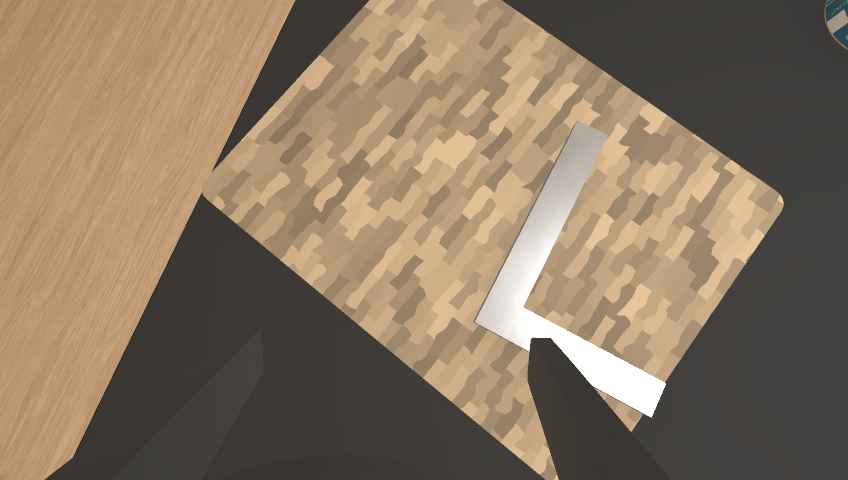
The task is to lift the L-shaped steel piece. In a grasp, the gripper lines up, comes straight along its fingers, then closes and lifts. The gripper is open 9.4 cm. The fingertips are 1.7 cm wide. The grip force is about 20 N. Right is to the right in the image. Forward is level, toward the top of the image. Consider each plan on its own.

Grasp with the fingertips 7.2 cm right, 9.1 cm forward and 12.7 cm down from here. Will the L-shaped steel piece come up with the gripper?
No

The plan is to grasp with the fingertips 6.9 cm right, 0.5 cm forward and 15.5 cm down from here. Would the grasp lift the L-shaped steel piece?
No.
